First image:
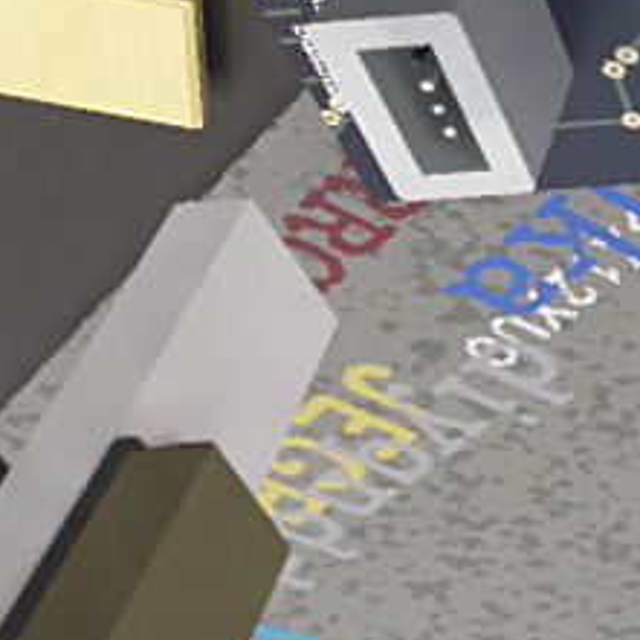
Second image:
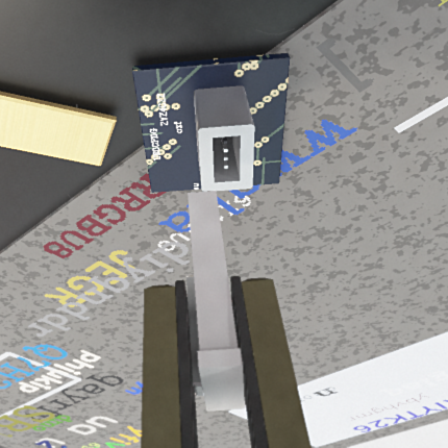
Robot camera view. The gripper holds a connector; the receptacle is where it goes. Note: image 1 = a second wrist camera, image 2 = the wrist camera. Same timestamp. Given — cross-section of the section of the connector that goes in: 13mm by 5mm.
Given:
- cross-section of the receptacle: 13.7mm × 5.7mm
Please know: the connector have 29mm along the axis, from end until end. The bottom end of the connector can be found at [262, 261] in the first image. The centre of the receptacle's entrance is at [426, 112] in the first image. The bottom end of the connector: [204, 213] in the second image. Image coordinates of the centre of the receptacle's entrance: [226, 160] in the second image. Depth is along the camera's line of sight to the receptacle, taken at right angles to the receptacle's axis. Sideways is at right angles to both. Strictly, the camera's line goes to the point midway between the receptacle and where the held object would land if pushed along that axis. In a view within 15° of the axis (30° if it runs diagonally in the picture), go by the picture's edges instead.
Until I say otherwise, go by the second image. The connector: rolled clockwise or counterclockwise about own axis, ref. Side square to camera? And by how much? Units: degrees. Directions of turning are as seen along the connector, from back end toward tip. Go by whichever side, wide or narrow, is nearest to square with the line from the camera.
0°

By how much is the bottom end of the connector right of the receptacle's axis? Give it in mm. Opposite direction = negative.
-6

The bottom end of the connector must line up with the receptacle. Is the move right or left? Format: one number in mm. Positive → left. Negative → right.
-6

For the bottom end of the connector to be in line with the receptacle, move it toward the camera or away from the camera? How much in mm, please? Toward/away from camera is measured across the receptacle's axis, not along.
away, 2 mm

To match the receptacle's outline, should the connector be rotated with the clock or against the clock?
with

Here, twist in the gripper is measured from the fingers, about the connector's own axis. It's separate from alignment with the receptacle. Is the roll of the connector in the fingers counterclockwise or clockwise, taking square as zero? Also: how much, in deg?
counterclockwise, 1°

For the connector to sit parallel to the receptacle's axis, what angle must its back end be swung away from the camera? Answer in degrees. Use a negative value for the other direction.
0

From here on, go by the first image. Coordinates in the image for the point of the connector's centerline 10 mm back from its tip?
[188, 399]

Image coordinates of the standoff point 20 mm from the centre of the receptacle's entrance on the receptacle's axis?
[316, 349]

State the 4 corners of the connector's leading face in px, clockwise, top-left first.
[178, 200], [252, 193], [340, 316], [271, 322]

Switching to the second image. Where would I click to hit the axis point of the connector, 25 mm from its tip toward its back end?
[220, 360]

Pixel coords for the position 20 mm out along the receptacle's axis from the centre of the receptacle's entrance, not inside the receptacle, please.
[241, 244]

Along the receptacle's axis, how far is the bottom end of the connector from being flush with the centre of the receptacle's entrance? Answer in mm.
14 mm

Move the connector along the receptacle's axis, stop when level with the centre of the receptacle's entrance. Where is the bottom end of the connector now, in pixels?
[198, 158]

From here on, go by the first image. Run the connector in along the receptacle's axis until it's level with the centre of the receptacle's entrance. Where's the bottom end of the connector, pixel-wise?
[344, 107]
